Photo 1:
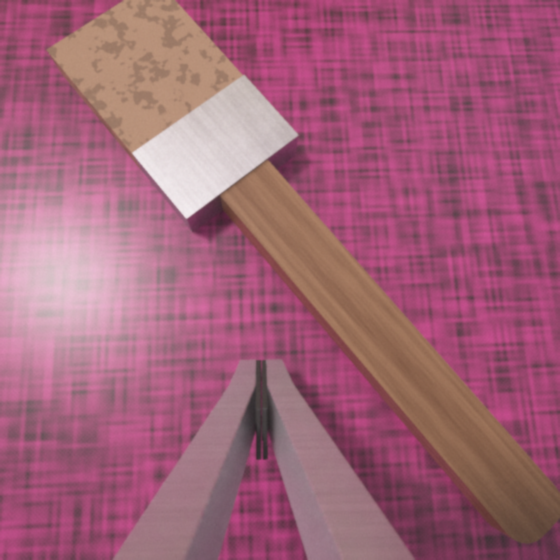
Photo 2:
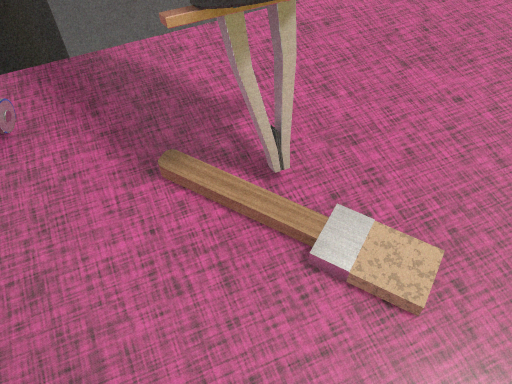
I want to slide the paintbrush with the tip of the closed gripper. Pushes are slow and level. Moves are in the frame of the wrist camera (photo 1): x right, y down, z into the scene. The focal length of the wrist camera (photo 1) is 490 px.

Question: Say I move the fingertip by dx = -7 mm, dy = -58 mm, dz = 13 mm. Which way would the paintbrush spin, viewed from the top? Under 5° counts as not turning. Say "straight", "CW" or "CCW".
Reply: straight

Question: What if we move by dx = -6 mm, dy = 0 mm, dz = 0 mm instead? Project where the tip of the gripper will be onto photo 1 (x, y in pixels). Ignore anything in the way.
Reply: (237, 380)

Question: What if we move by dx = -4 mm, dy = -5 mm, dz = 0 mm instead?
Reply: (245, 362)

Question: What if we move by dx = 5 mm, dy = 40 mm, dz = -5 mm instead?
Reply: (278, 533)

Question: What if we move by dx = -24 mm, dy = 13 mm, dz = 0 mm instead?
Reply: (175, 427)

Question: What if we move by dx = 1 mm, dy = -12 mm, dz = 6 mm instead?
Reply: (265, 334)
